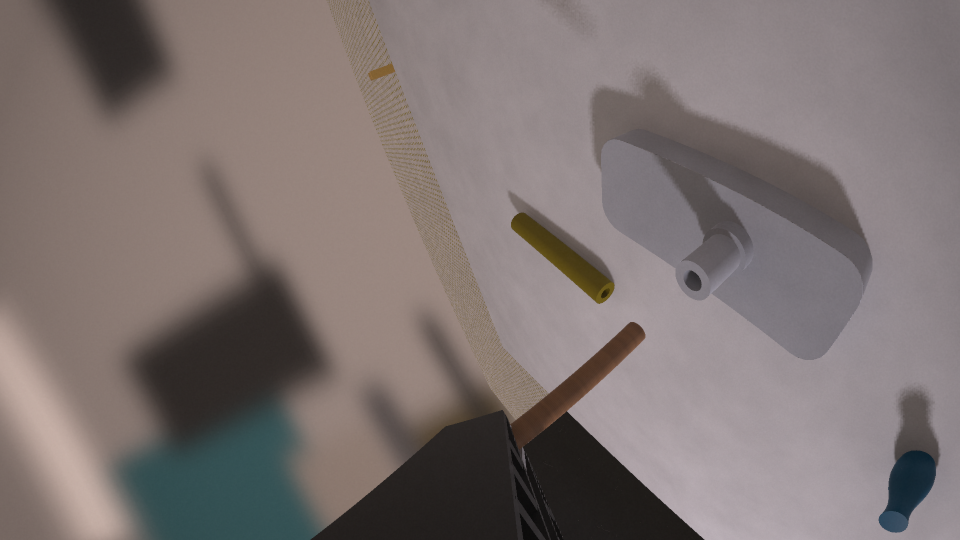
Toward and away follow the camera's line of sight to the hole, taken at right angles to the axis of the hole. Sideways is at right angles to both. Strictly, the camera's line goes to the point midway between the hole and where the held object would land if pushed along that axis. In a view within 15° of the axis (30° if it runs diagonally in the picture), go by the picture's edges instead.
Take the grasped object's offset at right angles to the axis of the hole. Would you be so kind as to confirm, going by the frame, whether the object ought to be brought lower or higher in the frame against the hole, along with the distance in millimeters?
Higher, 0.9 mm

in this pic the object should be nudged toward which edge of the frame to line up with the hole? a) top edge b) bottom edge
a

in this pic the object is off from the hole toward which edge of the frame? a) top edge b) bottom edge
b

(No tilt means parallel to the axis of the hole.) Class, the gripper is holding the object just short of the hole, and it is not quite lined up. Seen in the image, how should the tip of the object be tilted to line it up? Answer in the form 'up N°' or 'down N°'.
down 5°

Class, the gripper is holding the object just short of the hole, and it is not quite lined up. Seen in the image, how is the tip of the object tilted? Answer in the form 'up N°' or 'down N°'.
up 5°
